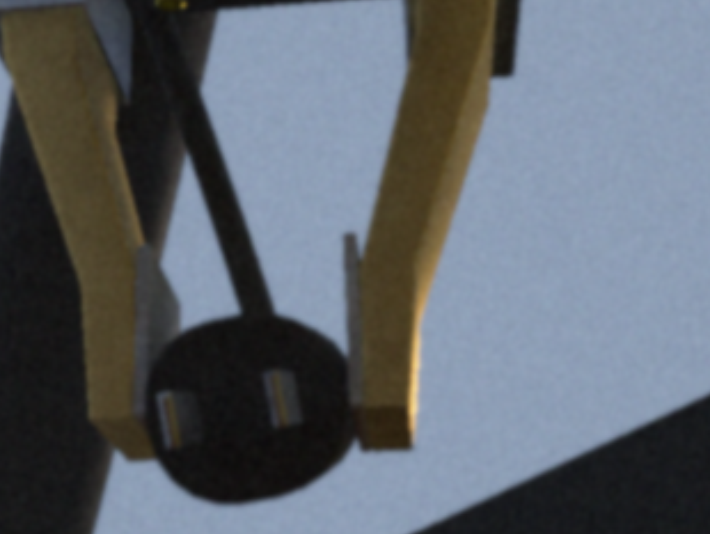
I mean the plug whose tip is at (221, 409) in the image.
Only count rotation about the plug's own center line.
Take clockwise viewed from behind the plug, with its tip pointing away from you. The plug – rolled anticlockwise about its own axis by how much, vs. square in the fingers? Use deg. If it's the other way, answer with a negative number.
-8
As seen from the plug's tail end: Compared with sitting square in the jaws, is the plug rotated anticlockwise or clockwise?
clockwise
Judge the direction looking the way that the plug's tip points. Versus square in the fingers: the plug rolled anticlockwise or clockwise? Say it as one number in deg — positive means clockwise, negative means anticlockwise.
8
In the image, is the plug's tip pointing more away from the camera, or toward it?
toward
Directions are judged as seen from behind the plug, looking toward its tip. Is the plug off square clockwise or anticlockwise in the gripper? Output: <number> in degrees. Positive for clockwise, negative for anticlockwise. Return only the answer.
8
